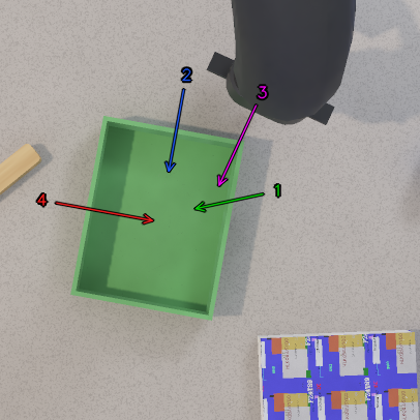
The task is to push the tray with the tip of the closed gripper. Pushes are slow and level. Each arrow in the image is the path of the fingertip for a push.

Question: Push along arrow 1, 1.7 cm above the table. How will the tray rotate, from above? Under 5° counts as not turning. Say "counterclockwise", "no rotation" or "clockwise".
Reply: no rotation
